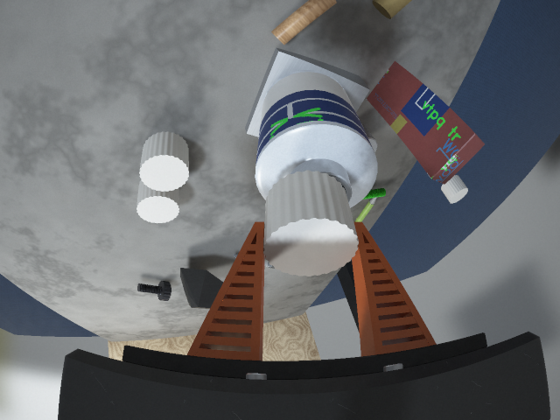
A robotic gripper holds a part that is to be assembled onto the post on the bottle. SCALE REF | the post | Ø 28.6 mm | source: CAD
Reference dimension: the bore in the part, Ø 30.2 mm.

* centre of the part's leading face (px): [306, 203]
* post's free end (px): [320, 197]
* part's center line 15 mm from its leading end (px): [309, 229]
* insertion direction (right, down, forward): [0.00, -0.75, 0.66]
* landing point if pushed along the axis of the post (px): [306, 197]
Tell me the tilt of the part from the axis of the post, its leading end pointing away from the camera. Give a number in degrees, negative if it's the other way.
4
